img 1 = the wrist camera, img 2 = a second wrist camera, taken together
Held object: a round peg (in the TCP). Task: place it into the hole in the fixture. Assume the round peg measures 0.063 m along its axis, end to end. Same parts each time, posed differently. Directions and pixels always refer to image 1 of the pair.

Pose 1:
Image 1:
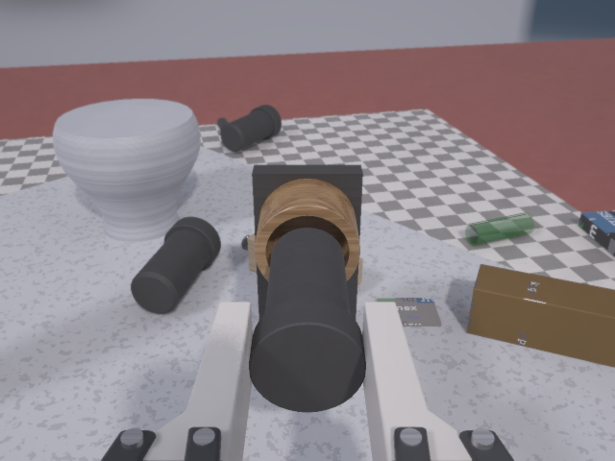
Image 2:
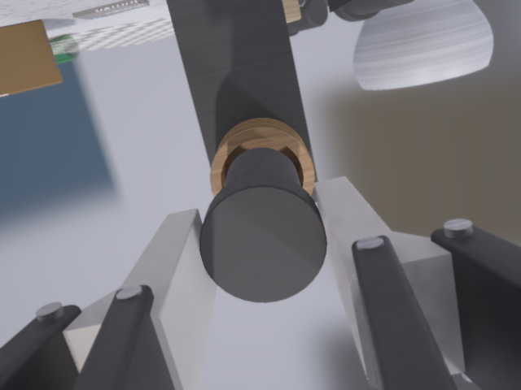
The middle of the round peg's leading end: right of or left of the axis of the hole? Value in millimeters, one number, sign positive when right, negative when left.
0
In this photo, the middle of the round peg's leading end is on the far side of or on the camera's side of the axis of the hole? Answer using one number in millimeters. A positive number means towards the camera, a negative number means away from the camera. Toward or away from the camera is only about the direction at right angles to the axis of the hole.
0
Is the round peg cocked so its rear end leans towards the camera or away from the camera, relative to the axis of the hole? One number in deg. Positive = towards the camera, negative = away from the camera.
0
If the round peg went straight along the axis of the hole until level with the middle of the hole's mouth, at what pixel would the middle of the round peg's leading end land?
(307, 253)
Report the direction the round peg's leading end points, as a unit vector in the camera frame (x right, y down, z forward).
[0.00, -0.47, 0.88]

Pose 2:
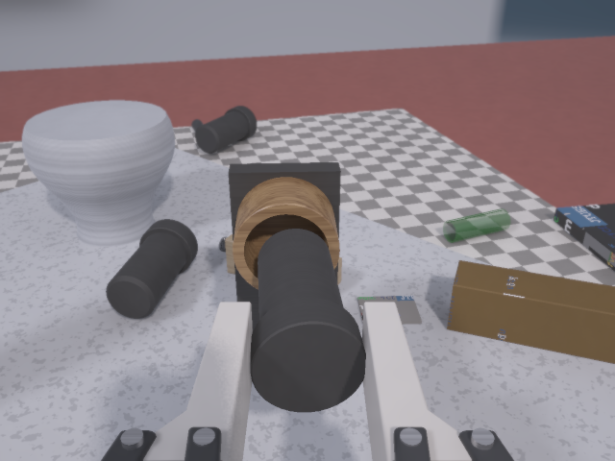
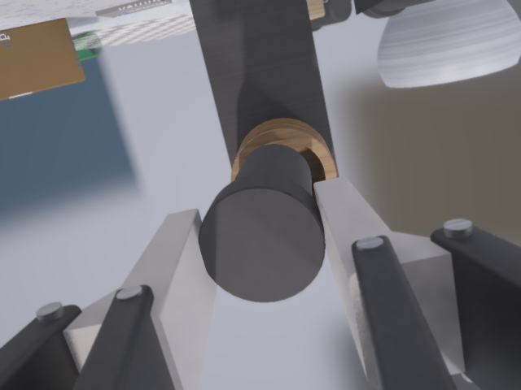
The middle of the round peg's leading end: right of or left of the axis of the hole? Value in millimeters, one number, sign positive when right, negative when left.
3
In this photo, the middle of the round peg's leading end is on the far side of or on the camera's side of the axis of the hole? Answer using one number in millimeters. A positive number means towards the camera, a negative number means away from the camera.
-2
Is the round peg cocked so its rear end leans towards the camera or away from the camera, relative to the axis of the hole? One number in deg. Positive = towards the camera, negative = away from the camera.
0
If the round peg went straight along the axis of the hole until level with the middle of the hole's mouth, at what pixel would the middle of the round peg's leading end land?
(293, 257)
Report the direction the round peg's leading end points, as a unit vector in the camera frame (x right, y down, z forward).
[-0.09, -0.46, 0.88]

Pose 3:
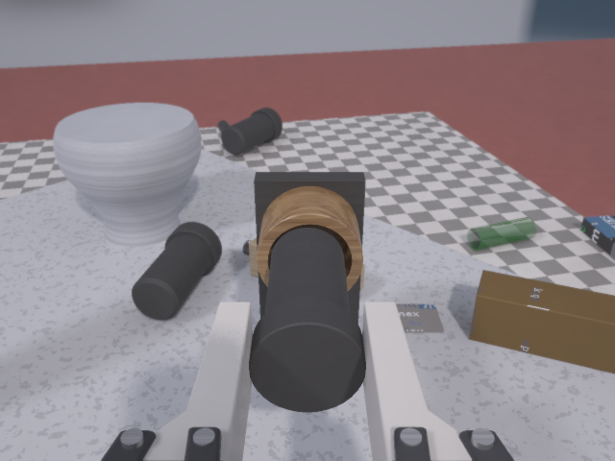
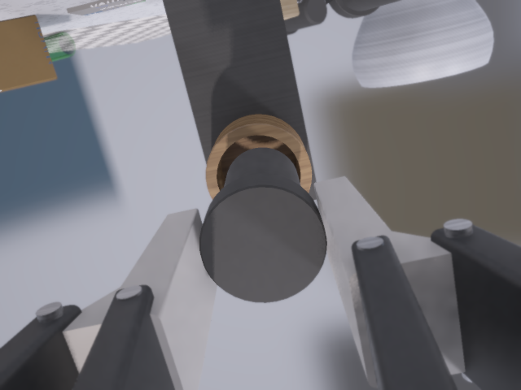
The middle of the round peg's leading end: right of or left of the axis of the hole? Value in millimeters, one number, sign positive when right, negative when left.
-1
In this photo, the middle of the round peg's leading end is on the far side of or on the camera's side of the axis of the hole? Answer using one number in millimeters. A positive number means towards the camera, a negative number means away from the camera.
2
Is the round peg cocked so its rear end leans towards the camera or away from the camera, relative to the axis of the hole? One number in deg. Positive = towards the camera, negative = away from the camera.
0
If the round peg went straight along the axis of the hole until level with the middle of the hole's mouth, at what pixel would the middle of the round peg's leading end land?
(307, 256)
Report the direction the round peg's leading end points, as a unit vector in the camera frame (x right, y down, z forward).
[0.00, -0.47, 0.88]
